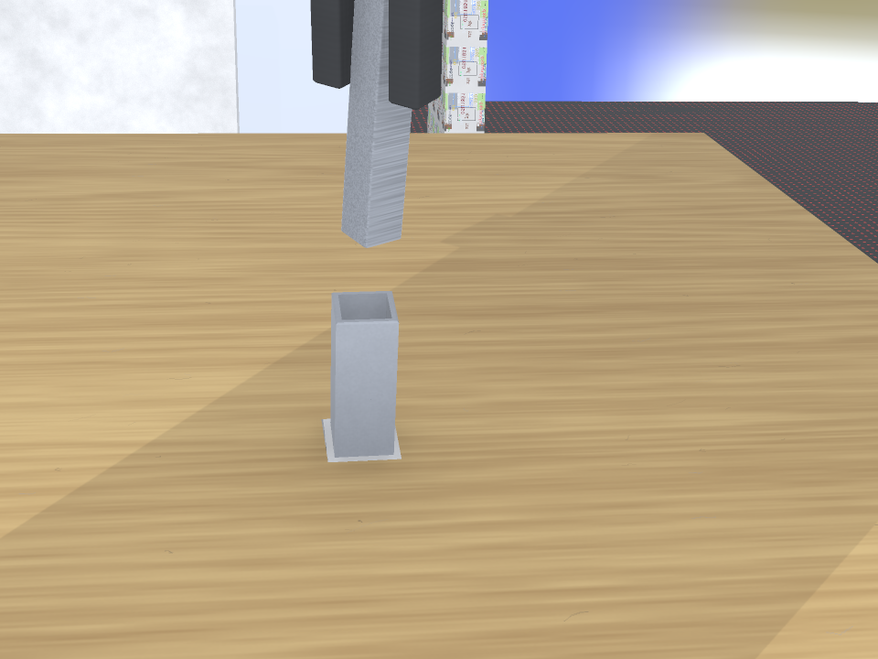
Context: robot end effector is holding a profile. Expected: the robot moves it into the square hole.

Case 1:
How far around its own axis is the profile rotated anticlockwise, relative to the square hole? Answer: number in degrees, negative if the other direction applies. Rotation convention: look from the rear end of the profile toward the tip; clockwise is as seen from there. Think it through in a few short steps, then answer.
Across its tip, its midline runs from (352, 239) to (389, 229)
Matched to the square hole, that would run from (348, 233) to (393, 234)
So it's rolled about 30° anticlockwise
So: 30

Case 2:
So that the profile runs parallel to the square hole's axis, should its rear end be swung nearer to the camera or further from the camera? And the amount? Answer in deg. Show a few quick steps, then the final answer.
If it were straight, the profile would be seen about 62° from end-on
It's seen about 63° from end-on
Its rear end leans 63 - 62 = 1° further from the camera, so its tip points nearer to the camera
So: 1 degree nearer

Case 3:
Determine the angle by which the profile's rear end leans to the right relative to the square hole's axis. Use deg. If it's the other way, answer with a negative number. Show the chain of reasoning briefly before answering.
Tip at (371, 234)
50 mm back along its center line: (386, 16)
If it were straight, that would be at (376, 16)
The difference has a component of 10.1 px to the right
At about 4.91 px/mm, that's 10.1 / 4.91 = 2.1 mm
Its rear end leans asin(2.1 / 50) = 2° that way, so its tip points to the left
So: 2

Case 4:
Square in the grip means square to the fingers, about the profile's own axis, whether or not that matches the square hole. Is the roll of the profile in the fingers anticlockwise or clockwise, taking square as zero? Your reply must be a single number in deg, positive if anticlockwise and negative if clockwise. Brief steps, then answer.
Across its tip, its midline runs from (352, 239) to (389, 229)
Square in the fingers, that would run from (358, 241) to (383, 226)
So it's rolled about 19° clockwise
So: -19

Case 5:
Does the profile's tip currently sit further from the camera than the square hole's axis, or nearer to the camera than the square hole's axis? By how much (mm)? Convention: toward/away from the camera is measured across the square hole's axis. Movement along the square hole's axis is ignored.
1.2 mm further

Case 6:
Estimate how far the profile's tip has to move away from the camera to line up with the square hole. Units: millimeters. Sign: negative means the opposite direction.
-1.2
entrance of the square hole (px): (364, 306)
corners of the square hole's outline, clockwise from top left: (338, 294), (386, 293), (392, 318), (341, 320)
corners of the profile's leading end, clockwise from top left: (339, 229), (376, 220), (402, 238), (365, 248)
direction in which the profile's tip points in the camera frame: [-0.09, 0.85, 0.51]
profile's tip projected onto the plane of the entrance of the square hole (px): (369, 303)
